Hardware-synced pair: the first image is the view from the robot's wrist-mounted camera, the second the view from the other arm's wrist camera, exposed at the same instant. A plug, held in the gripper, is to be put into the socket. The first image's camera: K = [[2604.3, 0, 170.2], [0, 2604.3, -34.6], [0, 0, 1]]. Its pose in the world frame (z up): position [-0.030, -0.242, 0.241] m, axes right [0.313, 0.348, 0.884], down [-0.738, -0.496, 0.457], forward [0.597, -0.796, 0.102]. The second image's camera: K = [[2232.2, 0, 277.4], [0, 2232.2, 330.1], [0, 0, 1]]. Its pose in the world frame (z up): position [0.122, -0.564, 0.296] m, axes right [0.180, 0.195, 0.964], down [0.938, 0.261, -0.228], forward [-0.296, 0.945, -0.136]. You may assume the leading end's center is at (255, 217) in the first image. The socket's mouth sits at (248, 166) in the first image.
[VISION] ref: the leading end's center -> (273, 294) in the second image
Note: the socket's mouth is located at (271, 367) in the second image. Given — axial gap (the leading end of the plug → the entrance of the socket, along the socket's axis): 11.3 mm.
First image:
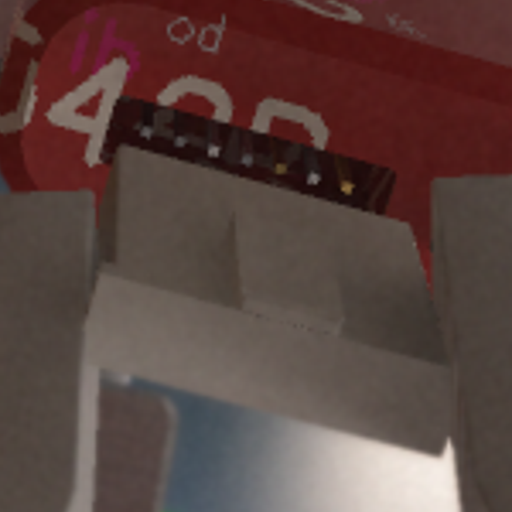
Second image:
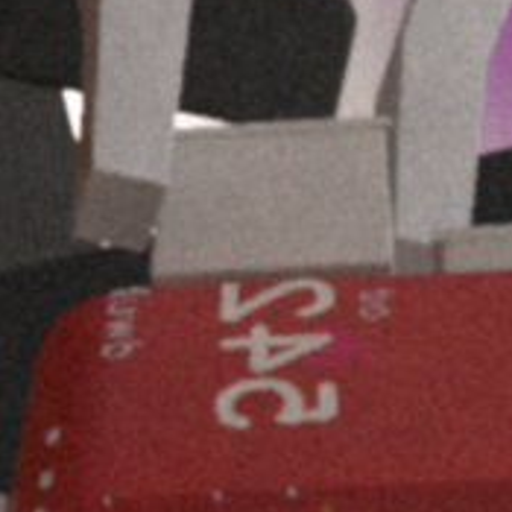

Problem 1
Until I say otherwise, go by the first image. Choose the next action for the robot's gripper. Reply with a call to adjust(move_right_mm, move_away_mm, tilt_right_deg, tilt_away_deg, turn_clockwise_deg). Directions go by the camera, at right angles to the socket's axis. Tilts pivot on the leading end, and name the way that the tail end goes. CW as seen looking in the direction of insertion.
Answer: adjust(-0.1, 0.1, 0, 0, 0)
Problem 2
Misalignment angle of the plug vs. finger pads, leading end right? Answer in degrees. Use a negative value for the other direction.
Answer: -2
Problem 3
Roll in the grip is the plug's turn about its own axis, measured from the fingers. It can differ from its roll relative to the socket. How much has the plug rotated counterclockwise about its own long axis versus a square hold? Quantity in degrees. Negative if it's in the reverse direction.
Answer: -19
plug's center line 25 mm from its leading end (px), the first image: (271, 356)
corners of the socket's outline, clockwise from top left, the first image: (117, 92), (399, 170), (376, 239), (96, 162)
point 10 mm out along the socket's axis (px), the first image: (253, 212)
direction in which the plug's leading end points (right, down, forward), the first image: [-0.01, -0.23, 0.97]
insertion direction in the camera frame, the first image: [-0.01, -0.23, 0.97]
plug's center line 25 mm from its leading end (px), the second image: (275, 156)
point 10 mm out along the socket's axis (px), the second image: (272, 301)
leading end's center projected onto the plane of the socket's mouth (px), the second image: (272, 368)
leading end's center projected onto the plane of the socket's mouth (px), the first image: (249, 165)
